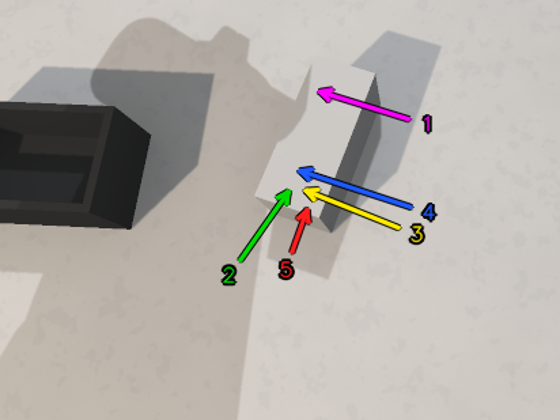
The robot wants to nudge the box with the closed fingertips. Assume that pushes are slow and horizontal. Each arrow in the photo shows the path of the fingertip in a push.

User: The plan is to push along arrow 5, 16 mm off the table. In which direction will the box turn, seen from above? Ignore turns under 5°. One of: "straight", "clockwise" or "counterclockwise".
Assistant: straight

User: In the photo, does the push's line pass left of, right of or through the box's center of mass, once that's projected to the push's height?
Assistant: Through it

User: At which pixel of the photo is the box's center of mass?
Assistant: (323, 145)

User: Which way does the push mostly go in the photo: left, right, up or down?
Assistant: up

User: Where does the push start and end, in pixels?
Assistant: From (292, 251) to (307, 210)
